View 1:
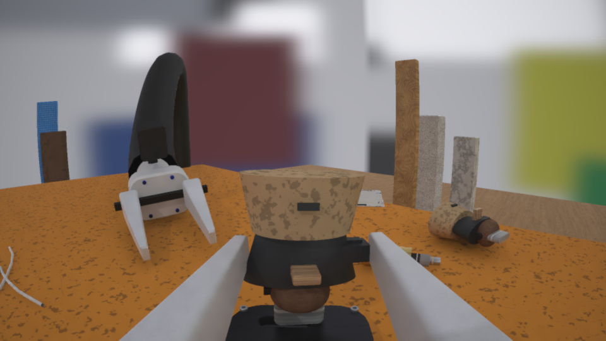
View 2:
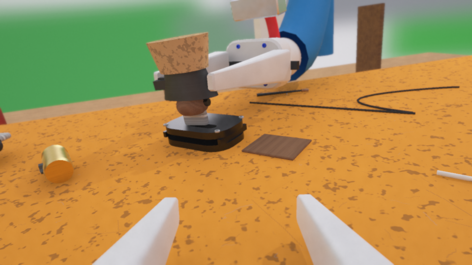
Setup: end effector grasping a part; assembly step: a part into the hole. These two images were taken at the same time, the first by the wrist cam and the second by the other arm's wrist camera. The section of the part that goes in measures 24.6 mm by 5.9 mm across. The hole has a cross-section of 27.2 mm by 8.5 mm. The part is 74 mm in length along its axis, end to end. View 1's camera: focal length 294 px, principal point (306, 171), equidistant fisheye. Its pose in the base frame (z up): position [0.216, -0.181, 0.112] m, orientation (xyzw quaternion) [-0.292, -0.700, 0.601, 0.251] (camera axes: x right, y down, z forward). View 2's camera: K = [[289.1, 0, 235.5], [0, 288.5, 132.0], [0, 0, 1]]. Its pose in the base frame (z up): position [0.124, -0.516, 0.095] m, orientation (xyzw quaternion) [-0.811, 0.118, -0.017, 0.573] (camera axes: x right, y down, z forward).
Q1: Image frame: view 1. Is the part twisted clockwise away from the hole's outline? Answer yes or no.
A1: No

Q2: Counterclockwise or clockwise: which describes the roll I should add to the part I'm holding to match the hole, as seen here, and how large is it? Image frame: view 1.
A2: Clockwise, 8°.

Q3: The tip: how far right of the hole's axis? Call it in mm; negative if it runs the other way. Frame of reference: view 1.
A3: 7

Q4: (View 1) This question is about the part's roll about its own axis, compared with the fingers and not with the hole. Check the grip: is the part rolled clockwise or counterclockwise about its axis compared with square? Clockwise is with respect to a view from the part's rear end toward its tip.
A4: Counterclockwise

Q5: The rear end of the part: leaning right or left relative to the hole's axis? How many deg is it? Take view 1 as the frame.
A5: 2° right

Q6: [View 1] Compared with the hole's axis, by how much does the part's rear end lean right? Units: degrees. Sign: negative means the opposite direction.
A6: 2

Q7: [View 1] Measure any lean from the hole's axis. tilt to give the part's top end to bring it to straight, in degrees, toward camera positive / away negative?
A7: +4°

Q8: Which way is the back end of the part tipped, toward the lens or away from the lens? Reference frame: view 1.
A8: Away from the lens

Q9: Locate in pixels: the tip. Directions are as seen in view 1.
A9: (299, 321)

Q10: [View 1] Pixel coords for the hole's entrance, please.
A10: (284, 321)

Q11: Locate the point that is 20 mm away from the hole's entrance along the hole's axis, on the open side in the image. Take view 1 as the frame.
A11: (283, 288)

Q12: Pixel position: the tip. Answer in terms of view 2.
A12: (197, 123)

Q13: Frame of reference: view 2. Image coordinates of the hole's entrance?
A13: (202, 125)

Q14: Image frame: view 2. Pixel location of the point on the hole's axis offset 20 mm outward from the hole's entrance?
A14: (199, 103)

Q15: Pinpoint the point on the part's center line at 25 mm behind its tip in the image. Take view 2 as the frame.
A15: (190, 97)

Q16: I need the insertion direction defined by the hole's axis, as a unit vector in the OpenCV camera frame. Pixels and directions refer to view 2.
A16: [0.11, 0.93, 0.34]

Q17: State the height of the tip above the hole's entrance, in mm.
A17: 1

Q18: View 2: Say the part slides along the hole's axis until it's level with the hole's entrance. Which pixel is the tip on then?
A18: (197, 124)

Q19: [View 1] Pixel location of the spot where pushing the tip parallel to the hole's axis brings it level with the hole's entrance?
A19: (299, 322)

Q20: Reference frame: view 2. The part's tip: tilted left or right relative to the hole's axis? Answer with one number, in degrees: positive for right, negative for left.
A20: 4

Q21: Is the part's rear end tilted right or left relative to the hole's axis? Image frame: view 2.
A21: Left
